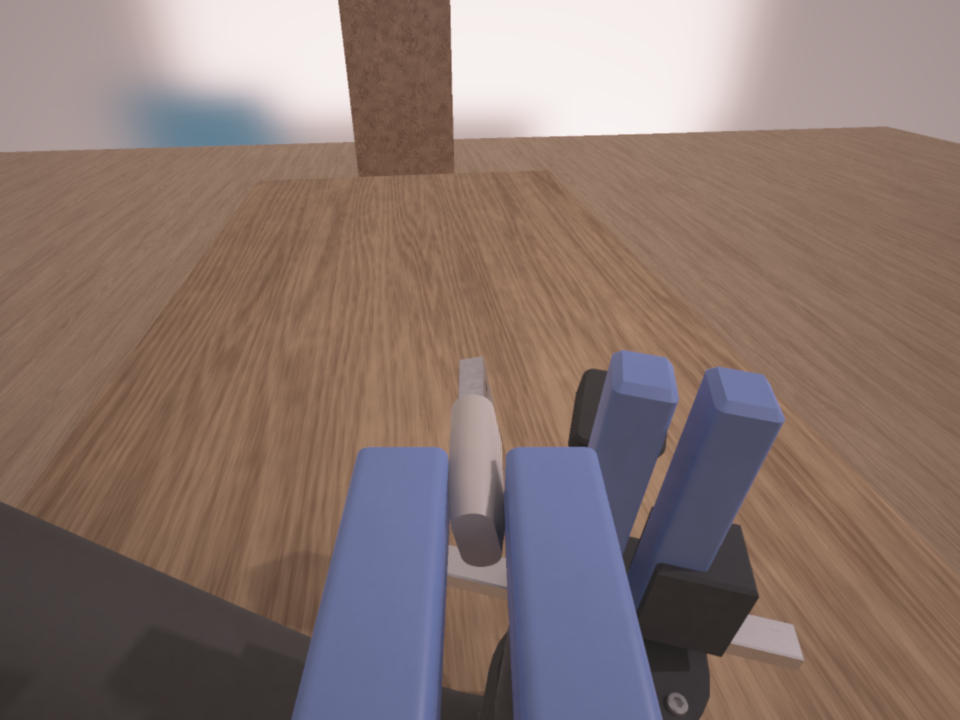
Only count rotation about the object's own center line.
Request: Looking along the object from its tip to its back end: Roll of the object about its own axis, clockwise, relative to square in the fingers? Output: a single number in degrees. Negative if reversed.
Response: 11
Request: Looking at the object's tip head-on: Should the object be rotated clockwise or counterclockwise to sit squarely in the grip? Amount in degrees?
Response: Counterclockwise, 11 degrees
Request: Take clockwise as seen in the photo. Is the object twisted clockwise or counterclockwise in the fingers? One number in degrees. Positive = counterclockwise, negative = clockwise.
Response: 11
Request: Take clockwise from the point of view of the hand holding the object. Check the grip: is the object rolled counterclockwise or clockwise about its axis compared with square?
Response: Counterclockwise
